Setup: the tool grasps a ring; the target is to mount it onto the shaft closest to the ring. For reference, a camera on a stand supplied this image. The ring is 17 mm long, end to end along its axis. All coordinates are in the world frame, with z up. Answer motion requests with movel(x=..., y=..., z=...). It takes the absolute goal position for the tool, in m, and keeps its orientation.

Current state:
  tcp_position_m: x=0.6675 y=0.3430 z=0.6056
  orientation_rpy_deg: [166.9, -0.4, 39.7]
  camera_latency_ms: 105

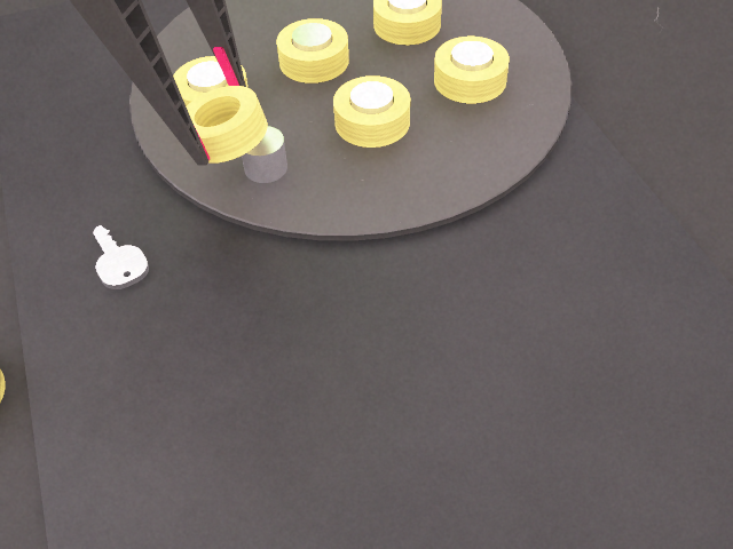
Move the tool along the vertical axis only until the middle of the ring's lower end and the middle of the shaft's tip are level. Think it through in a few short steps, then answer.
Now at x=0.6675 y=0.3430 z=0.6056
Move by x=0.0000 y=0.0000 z=-0.0055
x: 0.6675 + 0.0000 = 0.6675
y: 0.3430 + 0.0000 = 0.3430
z: 0.6056 - 0.0055 = 0.6001
Answer: movel(x=0.6675, y=0.3430, z=0.6001)
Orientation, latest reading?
[166.9, -0.4, 39.7]
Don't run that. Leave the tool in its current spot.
movel(x=0.6675, y=0.3430, z=0.6056)
